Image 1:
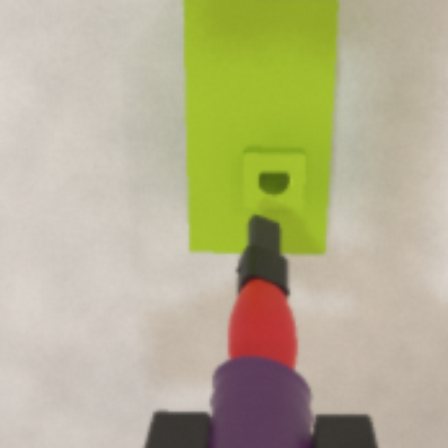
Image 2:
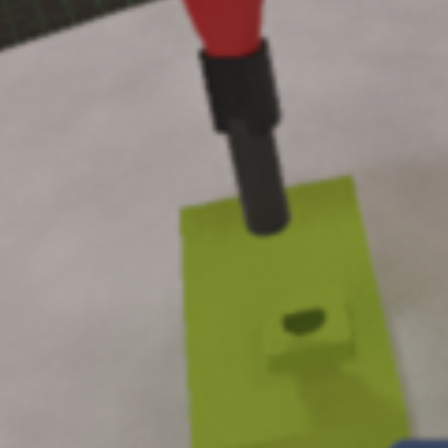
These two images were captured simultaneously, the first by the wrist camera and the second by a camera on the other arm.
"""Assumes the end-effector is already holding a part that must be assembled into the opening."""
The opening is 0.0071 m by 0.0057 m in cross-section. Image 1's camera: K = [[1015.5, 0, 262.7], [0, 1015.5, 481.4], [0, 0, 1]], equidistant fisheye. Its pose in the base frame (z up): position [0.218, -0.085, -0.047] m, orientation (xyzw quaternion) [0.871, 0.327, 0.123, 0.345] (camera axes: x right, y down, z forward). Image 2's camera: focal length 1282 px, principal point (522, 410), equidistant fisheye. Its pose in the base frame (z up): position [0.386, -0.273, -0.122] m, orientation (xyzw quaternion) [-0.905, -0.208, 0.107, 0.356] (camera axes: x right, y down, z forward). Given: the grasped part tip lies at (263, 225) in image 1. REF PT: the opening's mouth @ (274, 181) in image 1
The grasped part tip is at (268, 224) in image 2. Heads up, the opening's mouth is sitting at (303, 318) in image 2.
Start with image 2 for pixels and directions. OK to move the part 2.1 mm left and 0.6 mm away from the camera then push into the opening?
No. That move goes the wrong way. Tilt the part's back end 3.0 degrees towards the camera, pivoting on its leading end. Twist it 22.7 degrees counterclockwise, as seen from its back end. Move the part 2.1 mm right and 0.6 mm away from the camera. Then push it straight in.
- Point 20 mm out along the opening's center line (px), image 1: (274, 223)
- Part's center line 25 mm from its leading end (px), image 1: (263, 283)
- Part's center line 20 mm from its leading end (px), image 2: (244, 105)
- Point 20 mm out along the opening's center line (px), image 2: (282, 217)
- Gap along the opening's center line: 19.8 mm
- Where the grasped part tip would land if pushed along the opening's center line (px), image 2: (291, 324)
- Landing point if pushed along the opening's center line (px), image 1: (264, 183)
